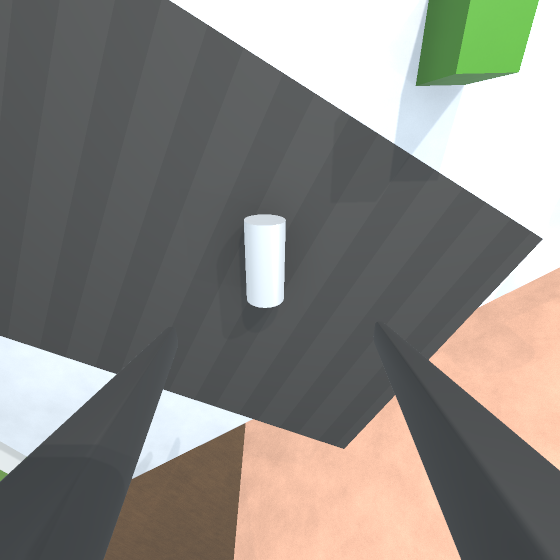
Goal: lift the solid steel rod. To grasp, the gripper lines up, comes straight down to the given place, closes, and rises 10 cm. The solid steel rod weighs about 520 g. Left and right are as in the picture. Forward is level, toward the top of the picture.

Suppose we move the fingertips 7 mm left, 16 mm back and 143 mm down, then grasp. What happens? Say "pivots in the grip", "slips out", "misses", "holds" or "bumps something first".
holds

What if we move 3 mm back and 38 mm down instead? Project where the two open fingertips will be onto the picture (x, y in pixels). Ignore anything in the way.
[198, 295] and [351, 291]

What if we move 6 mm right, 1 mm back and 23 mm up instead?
[176, 377] and [412, 370]

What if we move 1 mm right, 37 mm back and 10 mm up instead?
[185, 417] and [371, 411]

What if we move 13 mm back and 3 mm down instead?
[183, 354] and [368, 349]
